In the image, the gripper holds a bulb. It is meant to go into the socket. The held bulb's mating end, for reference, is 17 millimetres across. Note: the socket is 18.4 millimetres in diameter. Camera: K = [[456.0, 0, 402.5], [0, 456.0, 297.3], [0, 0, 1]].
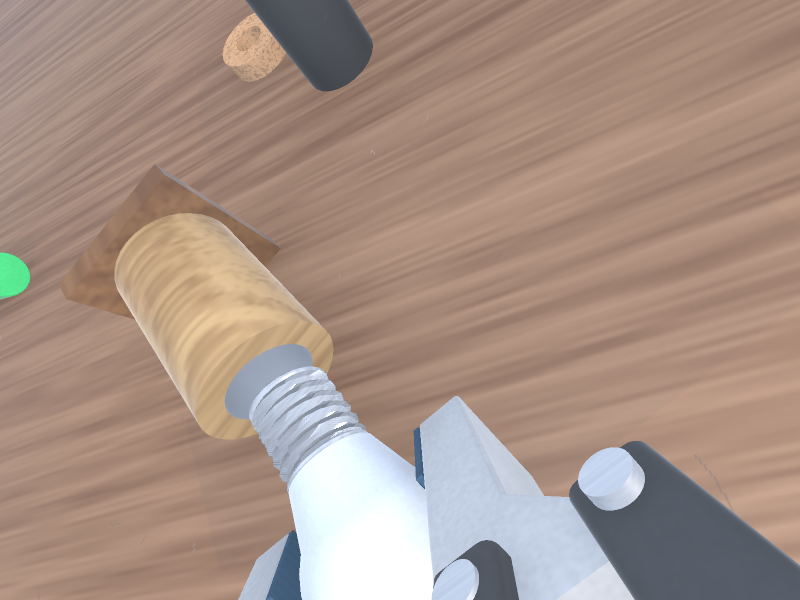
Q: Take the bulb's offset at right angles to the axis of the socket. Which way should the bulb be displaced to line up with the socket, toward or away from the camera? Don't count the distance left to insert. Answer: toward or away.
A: toward

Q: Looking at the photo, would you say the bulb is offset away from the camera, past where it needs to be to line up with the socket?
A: Yes
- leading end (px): [288, 395]
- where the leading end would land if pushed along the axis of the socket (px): [280, 385]
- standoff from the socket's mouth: 0.0028 m
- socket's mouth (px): [271, 382]
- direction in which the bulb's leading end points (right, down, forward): [-0.59, -0.62, 0.52]

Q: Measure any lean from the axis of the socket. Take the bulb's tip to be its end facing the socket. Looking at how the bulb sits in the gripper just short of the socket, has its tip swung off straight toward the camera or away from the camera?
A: Its tip has swung 2° toward the camera.

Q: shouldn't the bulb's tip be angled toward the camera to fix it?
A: no

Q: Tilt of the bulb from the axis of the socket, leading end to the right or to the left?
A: right
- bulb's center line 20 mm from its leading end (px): [342, 480]
